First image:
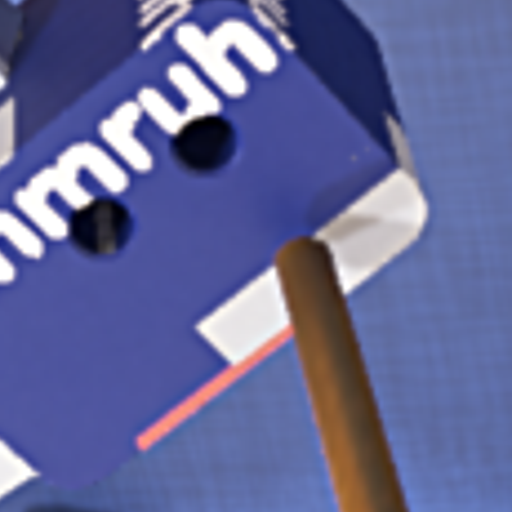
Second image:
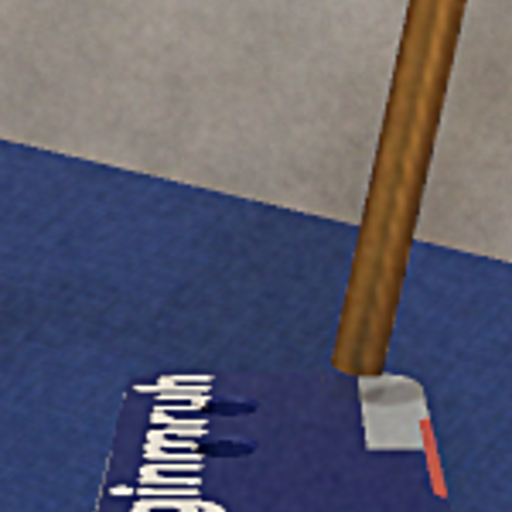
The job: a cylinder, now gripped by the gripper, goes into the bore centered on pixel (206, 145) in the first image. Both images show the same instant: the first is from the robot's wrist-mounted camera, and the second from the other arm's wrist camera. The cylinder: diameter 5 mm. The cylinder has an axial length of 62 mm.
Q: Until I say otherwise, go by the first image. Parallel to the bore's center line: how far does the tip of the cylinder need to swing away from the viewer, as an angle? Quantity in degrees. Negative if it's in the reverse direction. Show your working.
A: If it were straight, the cylinder would be seen about 28° from end-on
It's seen about 38° from end-on
Its rear end leans 38 - 28 = 10° away from the viewer, so its tip points toward the viewer
Final answer: 10
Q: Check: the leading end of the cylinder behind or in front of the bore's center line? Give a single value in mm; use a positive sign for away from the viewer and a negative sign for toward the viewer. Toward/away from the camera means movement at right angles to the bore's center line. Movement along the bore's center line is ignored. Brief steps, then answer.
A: The first image: tip at (303, 260), bore at (206, 145)
The second image: tip at (356, 367), bore at (228, 405)
Let g be the gap along the axis, d the offset away from the first image's camera, and s the offset to the right in the first image
s ≈ 6.5 mm
In the first image it looks 10.5 mm out along the axis: 0.42 g + 0.91 d - 0.03 s = 10.5
In the second image it looks 3.6 mm out along the axis: 0.95 g - 0.17 d + 0.26 s = 3.6
Solving: g = 3.8 mm, d = 10.0 mm
Final answer: 10.0
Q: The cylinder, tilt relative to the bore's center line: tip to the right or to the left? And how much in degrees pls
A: 4 deg left
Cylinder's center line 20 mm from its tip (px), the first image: (346, 414)
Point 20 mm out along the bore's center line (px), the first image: (220, 255)
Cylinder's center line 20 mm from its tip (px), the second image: (402, 159)
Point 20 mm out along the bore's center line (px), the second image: (228, 195)
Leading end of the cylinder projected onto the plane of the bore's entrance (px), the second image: (355, 406)
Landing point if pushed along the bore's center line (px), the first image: (299, 239)
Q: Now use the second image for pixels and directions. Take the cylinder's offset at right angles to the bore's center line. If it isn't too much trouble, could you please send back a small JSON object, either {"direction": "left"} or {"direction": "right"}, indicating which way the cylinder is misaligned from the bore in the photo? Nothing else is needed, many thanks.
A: {"direction": "right"}
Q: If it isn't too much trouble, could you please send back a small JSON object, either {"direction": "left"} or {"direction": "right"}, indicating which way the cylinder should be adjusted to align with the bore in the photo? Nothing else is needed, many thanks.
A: {"direction": "left"}
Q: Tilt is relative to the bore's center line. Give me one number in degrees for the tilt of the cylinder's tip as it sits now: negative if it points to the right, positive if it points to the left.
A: +10°
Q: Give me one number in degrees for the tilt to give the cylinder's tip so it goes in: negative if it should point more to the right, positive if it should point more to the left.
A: -10°
